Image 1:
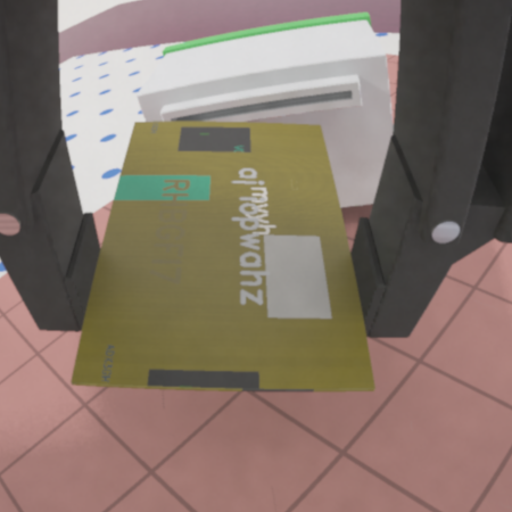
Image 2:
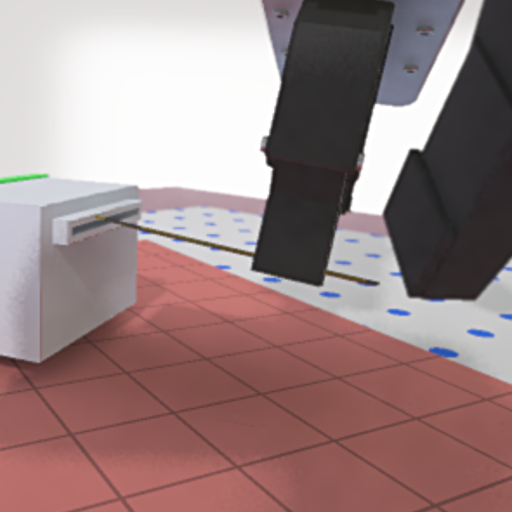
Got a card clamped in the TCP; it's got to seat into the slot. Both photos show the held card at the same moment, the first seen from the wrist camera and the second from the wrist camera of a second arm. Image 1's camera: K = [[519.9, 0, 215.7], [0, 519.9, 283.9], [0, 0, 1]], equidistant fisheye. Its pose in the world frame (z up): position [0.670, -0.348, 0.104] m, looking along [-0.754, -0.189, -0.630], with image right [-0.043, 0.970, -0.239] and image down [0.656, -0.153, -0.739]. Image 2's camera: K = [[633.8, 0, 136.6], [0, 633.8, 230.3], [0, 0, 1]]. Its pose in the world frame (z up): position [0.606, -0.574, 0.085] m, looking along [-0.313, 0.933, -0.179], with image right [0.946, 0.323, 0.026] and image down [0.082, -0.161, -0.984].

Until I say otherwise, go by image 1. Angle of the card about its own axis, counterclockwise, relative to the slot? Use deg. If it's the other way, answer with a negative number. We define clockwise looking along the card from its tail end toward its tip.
-14.5

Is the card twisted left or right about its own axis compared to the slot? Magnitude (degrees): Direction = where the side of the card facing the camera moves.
right, 14.5 degrees

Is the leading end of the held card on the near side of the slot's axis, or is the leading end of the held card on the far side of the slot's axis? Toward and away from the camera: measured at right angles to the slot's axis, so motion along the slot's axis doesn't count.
far side

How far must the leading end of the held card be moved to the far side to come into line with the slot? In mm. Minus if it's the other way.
-2.9

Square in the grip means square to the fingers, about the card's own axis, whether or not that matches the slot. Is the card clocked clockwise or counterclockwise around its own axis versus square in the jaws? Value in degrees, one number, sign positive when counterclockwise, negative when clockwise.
0.0

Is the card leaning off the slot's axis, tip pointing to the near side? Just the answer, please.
yes

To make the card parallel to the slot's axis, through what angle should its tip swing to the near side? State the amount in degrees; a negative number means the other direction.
-5.8
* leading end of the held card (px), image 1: x=227, y=122
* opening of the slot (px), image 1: x=259, y=107
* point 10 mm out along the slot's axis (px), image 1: x=257, y=120
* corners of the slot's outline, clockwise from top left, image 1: x=170, y=118, x=351, y=90, x=352, y=99, x=172, y=127
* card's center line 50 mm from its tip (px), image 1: x=225, y=243
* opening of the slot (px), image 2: x=109, y=220
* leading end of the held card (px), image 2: x=121, y=224
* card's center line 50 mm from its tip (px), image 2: x=260, y=257
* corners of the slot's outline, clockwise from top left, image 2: x=72, y=227, x=139, y=207, x=139, y=214, x=72, y=236
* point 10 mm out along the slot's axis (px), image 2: x=133, y=222
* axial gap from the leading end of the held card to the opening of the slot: 9.1 mm
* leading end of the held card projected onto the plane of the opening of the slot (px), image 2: x=98, y=221
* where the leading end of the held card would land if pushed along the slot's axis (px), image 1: x=231, y=110

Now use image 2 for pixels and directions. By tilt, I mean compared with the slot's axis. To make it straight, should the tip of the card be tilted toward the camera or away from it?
The tip should be tilted 5.5° away from the camera.

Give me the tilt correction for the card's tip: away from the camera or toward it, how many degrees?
Away from the camera, 5.5°
